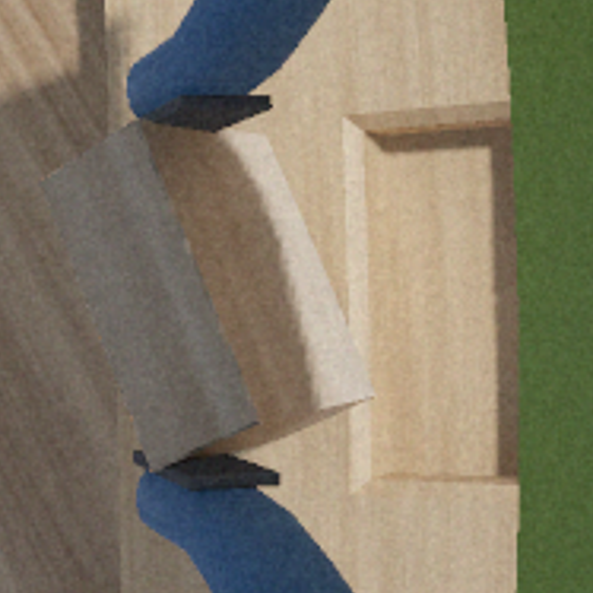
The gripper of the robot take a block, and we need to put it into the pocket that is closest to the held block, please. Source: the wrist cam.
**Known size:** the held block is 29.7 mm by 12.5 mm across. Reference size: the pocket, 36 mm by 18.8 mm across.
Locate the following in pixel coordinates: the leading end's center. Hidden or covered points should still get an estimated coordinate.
(274, 287)

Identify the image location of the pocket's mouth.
(447, 303)

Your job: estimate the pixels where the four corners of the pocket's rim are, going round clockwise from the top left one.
(356, 129), (529, 115), (537, 488), (364, 480)

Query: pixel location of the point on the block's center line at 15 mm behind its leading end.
(202, 292)

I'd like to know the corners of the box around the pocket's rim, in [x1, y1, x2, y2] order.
[356, 115, 537, 488]

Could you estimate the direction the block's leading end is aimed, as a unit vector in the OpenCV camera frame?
[0.65, -0.04, 0.76]

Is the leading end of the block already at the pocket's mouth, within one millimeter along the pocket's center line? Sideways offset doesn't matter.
Yes

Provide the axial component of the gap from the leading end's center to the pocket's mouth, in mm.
0.5

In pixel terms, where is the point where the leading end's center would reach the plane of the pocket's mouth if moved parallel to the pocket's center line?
(276, 287)

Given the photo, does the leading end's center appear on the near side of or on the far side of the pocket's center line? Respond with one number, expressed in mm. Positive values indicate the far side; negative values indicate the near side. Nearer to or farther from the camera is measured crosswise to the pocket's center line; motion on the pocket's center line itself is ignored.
19.3

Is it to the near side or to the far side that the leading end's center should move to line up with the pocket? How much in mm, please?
19.3 mm to the near side

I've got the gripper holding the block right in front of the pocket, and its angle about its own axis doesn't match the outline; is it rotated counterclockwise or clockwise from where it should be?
It's rotated 23.1° counterclockwise from where it should be.

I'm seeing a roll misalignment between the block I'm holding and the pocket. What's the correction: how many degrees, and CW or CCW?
23.1° CW

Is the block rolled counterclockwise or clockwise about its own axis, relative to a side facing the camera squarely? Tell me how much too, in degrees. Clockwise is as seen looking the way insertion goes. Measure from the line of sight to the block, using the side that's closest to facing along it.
21.4° counterclockwise

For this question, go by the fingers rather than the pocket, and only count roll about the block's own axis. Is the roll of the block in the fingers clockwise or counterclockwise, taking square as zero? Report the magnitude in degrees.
23.3° counterclockwise
